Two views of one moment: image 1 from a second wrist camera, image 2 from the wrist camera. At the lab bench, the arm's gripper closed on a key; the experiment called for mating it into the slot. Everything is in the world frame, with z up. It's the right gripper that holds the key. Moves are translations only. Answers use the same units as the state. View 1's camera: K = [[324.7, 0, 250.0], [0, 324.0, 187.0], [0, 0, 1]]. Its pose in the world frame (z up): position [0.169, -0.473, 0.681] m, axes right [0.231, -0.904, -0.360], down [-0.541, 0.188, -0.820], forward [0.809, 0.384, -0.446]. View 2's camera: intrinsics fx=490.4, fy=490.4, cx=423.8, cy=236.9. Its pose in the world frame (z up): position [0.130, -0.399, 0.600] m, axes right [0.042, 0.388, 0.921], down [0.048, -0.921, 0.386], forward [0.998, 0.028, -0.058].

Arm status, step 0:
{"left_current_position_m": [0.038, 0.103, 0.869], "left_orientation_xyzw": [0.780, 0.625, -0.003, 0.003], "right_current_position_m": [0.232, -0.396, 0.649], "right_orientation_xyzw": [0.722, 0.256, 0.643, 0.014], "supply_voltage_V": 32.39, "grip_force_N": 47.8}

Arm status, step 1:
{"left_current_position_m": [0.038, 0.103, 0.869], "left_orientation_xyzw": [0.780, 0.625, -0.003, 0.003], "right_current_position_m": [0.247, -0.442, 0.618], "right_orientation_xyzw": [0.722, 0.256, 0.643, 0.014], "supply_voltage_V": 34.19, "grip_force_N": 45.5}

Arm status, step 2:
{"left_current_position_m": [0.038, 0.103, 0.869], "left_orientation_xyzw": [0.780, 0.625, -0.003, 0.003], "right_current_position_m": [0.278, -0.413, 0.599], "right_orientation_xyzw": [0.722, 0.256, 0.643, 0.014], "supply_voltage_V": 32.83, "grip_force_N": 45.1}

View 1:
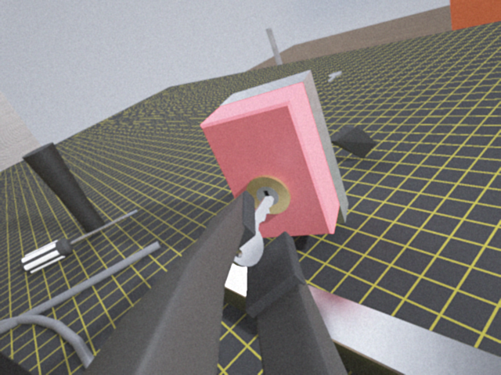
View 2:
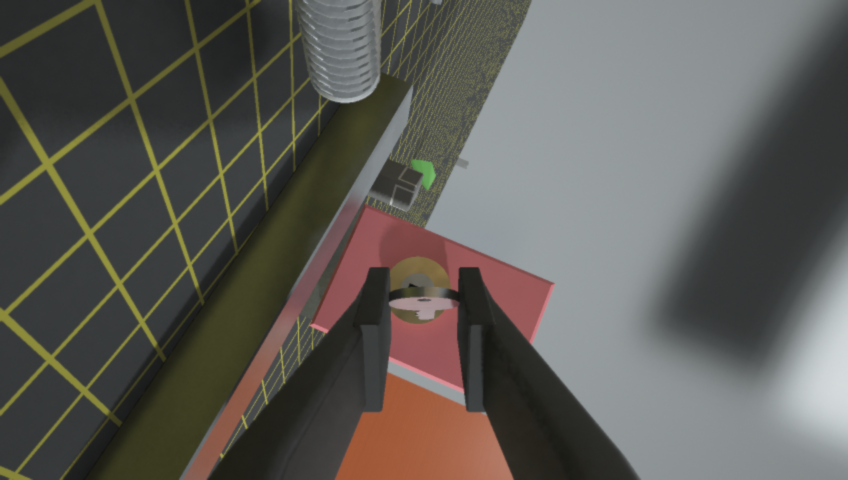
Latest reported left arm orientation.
[0.780, 0.625, -0.003, 0.003]
